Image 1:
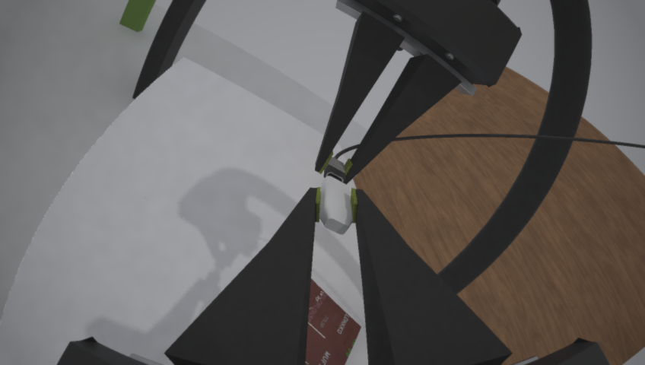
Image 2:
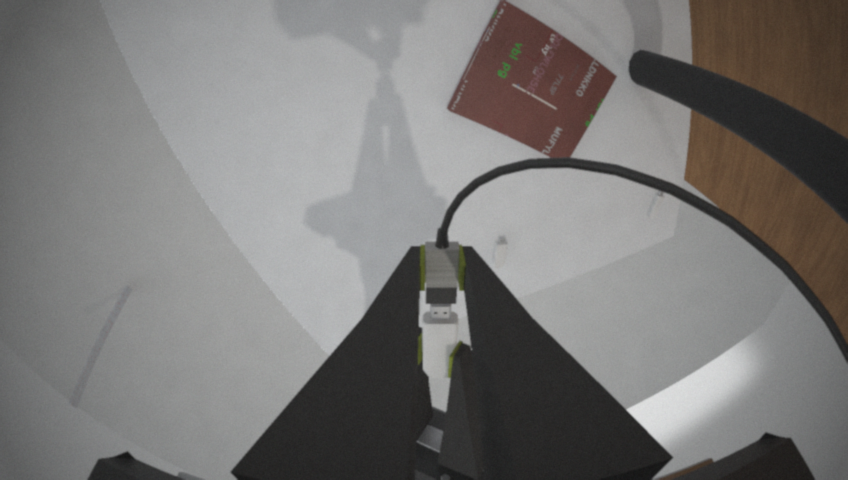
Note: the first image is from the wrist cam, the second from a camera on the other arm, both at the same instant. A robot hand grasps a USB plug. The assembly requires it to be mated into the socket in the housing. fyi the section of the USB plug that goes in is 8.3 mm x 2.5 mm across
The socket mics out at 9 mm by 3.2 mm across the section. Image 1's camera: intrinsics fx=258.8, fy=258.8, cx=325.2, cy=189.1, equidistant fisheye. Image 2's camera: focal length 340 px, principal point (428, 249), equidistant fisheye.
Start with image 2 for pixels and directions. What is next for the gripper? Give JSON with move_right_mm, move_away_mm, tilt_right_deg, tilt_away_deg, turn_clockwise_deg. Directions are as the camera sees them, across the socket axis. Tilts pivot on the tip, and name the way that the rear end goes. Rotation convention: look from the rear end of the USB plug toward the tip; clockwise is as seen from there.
{"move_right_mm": -0.1, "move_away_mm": -0.1, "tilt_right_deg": 0, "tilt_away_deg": 0, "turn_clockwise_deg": 0}
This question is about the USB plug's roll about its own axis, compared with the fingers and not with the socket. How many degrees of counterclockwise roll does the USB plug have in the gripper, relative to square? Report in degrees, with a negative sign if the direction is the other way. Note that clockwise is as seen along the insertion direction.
-28.2
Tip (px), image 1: (334, 180)
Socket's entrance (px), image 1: (334, 178)
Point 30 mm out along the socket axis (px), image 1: (335, 205)
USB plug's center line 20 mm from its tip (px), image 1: (335, 198)
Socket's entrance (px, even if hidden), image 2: (440, 299)
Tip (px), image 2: (440, 304)
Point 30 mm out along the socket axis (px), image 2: (439, 351)
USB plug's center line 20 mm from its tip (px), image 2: (439, 339)
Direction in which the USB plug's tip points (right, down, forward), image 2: [0.00, -0.85, -0.53]
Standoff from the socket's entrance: 2 mm
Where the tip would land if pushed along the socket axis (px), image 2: (440, 299)
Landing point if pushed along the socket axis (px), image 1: (334, 178)
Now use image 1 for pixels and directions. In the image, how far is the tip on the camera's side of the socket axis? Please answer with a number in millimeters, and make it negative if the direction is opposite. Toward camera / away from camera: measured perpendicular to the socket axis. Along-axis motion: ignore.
0
